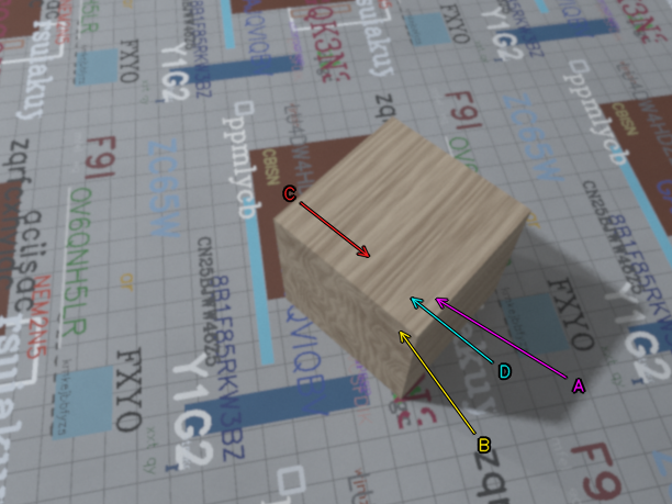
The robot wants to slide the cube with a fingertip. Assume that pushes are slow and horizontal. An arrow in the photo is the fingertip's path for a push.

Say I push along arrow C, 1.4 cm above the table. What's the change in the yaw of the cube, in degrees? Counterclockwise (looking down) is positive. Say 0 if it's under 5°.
0
